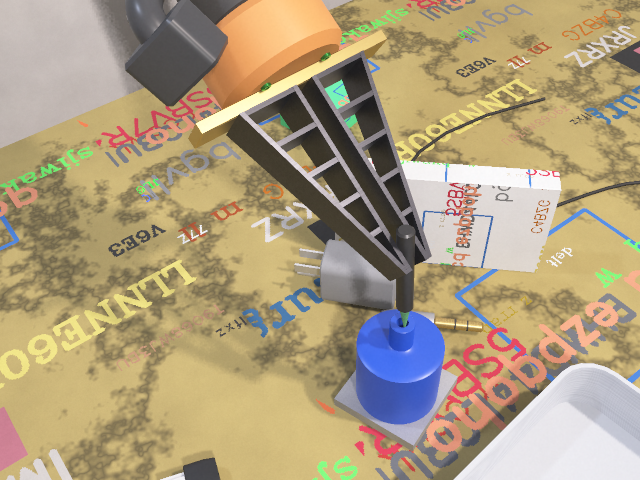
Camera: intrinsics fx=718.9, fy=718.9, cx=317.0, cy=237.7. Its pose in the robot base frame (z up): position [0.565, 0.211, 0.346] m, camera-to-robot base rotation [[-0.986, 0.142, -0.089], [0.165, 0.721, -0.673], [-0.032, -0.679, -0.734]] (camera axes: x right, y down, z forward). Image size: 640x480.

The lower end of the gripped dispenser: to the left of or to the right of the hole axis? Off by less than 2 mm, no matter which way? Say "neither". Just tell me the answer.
neither
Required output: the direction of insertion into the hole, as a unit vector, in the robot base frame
[0.00, 0.00, -1.00]
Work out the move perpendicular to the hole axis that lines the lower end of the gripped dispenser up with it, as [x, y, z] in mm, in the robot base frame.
[0.1, -3.4, 0.0]
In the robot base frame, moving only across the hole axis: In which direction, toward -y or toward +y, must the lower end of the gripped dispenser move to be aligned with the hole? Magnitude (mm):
-y, 3 mm
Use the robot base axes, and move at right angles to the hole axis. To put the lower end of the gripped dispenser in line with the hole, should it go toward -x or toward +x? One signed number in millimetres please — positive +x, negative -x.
0
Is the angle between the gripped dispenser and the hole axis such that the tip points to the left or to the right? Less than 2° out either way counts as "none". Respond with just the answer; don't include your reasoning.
right
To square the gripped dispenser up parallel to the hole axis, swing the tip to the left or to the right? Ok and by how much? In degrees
left, 3°
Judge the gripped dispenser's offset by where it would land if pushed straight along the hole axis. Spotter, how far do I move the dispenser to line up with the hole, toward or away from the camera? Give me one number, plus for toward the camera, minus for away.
-3 mm
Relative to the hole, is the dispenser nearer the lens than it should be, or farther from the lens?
Nearer
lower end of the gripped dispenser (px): (404, 326)
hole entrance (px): (402, 322)
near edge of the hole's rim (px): (402, 327)
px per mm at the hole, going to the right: 2.0
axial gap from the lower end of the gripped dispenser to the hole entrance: 1 mm
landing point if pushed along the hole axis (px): (404, 327)
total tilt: 3°
